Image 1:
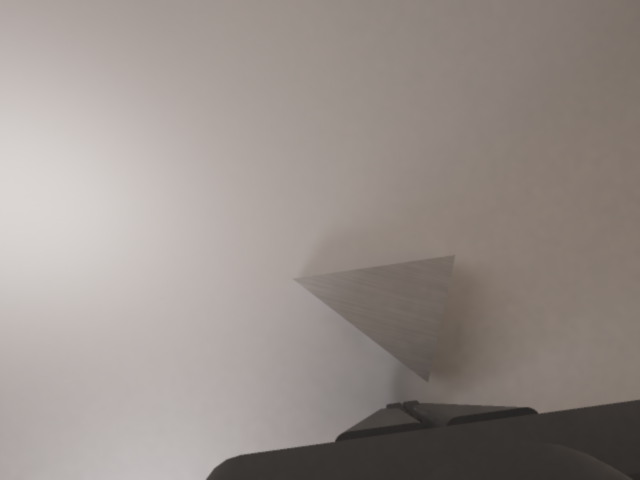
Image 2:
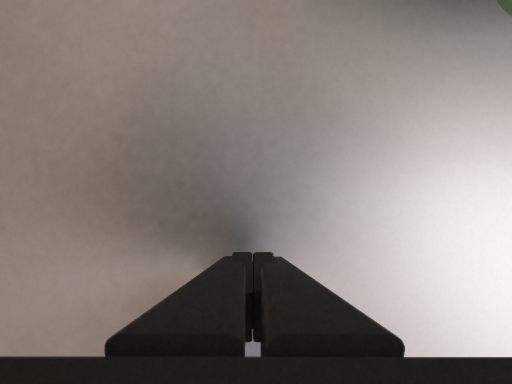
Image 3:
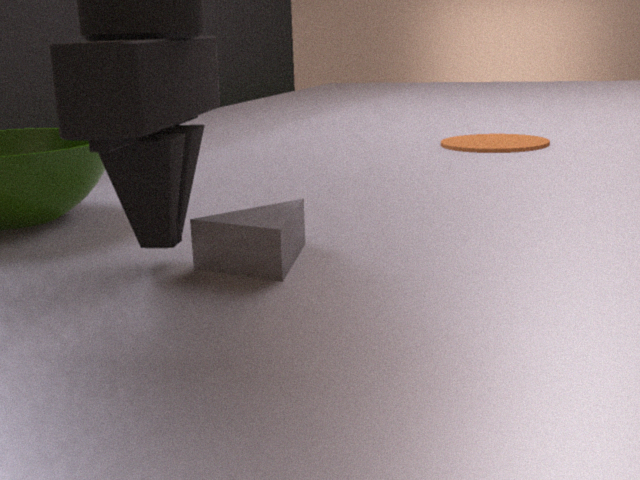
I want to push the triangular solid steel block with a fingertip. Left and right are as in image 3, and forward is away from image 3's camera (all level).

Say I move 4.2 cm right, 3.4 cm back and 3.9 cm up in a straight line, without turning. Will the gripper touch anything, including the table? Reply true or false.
true
